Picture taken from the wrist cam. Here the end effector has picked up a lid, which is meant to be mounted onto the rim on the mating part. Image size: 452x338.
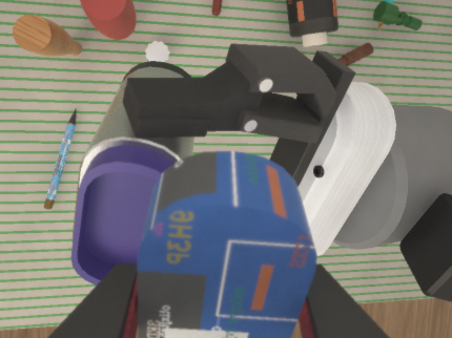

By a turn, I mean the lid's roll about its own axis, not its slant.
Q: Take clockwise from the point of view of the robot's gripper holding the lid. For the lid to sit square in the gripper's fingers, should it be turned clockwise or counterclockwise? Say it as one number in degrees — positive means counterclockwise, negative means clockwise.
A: 6
